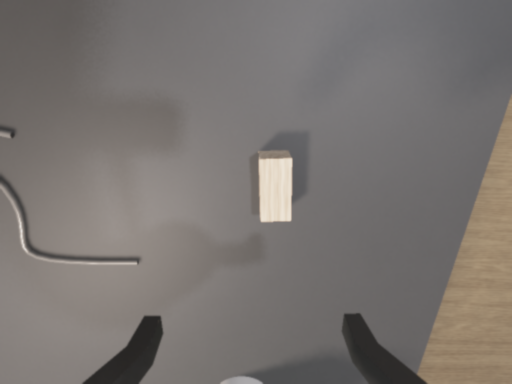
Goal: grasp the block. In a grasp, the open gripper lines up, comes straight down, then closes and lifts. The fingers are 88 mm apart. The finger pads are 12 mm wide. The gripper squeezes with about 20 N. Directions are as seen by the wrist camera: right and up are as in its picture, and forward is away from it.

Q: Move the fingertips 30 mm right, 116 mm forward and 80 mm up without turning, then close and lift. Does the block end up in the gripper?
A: Yes
